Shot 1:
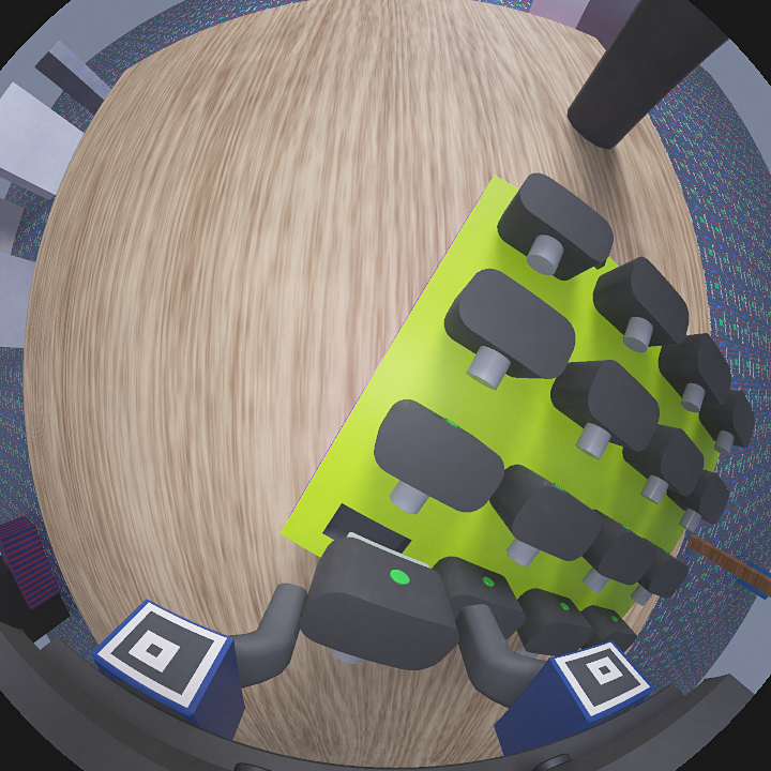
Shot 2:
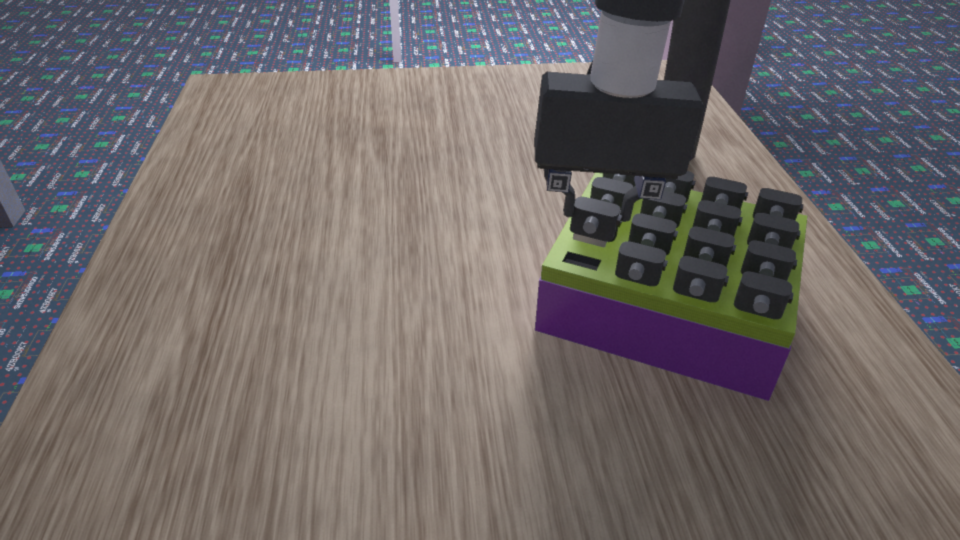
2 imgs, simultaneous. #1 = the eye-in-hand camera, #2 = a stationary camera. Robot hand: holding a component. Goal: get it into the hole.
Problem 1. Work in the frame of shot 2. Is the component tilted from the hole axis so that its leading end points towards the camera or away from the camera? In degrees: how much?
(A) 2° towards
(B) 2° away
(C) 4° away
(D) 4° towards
A
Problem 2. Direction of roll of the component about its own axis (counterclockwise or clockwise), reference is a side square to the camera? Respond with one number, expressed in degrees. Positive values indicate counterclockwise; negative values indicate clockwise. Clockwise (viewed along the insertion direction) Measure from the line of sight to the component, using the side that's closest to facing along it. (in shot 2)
-7
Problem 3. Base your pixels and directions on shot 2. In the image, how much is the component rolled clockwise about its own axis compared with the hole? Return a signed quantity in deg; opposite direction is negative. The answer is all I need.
-2
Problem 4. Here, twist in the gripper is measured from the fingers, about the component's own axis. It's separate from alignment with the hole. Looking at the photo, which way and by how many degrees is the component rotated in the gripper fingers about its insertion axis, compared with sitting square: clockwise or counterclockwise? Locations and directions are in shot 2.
clockwise, 18°
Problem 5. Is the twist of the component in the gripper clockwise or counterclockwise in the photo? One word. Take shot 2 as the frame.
clockwise
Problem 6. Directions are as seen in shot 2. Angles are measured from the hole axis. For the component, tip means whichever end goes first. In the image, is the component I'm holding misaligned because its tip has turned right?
No
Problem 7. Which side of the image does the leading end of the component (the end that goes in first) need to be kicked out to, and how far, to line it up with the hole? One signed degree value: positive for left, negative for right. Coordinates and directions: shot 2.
-3°
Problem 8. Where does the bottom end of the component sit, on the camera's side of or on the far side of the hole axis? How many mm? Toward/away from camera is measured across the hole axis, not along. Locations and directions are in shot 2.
Far side, 4.0 mm
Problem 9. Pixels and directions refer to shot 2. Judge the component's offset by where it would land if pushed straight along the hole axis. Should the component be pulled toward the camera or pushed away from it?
pulled
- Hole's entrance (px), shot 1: (366, 537)
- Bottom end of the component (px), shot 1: (379, 563)
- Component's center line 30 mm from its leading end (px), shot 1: (381, 631)
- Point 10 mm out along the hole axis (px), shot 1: (364, 551)
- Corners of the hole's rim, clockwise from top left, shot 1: (341, 502), (412, 540), (389, 568), (321, 533)
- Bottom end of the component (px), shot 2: (590, 239)
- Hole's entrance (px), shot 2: (581, 260)
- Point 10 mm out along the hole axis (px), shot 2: (583, 251)
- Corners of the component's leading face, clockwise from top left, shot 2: (576, 231), (607, 239), (604, 247), (573, 239)
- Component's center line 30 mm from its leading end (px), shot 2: (596, 208)
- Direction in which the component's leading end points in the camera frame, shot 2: [-0.06, 0.78, 0.62]
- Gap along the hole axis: 19.9 mm
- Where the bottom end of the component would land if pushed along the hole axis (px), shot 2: (587, 258)
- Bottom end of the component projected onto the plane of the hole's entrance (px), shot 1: (381, 532)
